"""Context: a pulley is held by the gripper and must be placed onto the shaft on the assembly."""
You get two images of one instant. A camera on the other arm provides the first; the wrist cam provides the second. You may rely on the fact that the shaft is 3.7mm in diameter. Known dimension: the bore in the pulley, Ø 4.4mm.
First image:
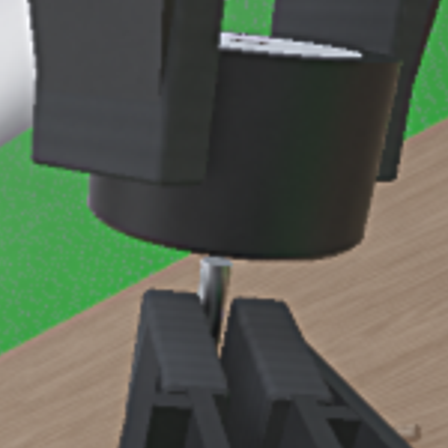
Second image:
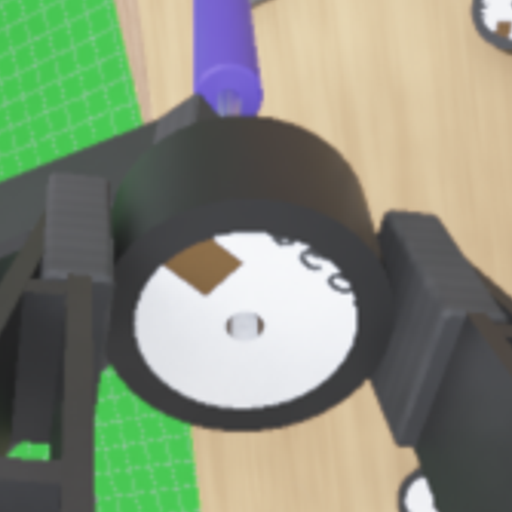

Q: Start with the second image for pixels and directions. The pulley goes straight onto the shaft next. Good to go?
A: Yes. It's lined up and straight, so slide it straight on.
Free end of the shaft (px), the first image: (217, 261)
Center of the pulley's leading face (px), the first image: (223, 222)
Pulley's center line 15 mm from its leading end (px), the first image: (242, 88)
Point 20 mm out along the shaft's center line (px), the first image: (243, 86)
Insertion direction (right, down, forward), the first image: [-0.10, 0.90, 0.42]
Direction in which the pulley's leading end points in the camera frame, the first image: [-0.10, 0.90, 0.42]
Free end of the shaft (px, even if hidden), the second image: (236, 210)
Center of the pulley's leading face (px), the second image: (238, 229)
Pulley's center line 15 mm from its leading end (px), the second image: (243, 300)
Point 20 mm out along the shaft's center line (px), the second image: (242, 301)
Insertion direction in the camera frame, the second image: [0.04, -0.60, 0.80]
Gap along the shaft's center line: 0.0048 m
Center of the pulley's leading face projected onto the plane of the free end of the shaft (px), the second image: (236, 210)
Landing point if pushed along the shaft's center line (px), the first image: (217, 261)
